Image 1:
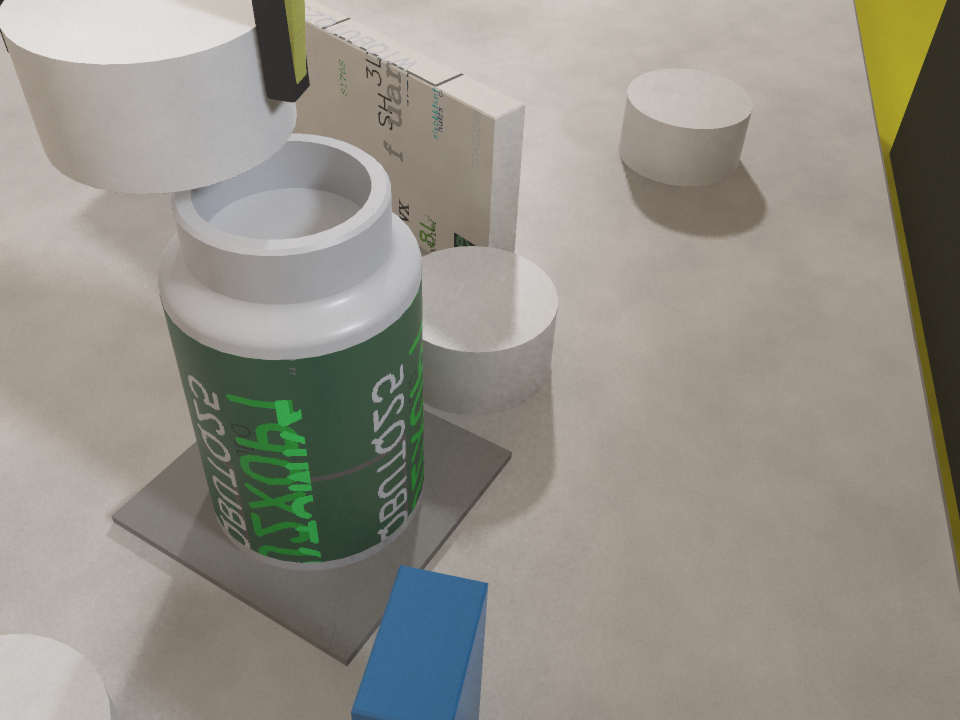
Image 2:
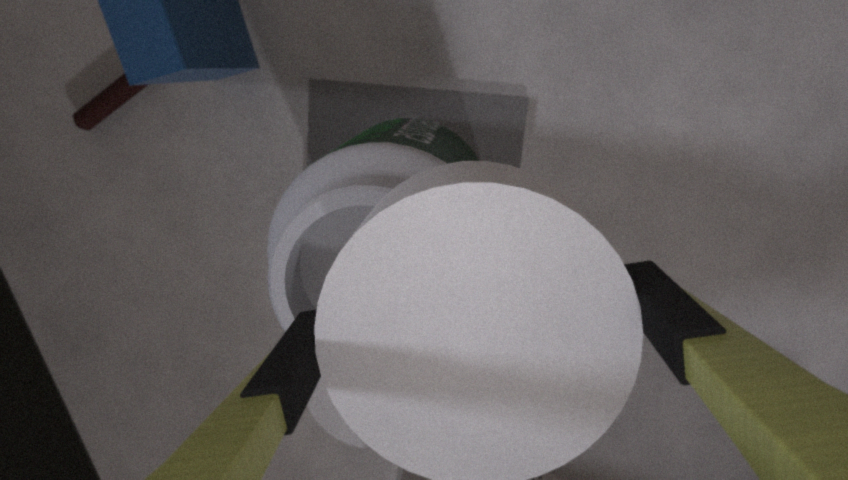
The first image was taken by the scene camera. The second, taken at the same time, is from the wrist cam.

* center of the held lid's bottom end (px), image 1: [172, 123]
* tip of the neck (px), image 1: [282, 186]
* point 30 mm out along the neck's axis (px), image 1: [267, 67]
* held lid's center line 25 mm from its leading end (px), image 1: [148, 20]
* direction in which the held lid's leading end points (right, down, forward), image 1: [-0.01, 0.71, 0.70]
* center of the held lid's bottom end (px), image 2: [473, 288]
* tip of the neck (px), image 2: [368, 288]
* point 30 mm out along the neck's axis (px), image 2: [343, 341]
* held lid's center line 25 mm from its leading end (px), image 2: [475, 333]
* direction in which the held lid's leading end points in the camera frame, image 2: [0.07, -0.25, 0.97]
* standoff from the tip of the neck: 11.7 mm
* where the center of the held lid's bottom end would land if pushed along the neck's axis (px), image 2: [473, 271]
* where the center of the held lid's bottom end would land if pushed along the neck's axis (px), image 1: [181, 167]
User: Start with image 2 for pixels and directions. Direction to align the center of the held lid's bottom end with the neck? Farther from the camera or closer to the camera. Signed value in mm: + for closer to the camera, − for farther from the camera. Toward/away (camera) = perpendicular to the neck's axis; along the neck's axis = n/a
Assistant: -10.3
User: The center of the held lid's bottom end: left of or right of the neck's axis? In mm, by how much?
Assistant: right, 24.1 mm
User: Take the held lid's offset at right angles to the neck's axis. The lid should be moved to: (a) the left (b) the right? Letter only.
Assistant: a
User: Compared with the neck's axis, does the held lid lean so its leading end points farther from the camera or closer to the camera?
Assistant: farther
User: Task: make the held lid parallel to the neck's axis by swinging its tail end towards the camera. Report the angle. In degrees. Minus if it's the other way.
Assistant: -2
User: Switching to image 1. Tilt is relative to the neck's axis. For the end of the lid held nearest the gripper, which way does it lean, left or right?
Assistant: left
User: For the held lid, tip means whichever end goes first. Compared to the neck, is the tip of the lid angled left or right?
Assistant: Right.
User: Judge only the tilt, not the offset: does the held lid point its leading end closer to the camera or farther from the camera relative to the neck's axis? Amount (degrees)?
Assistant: farther, 1 degree
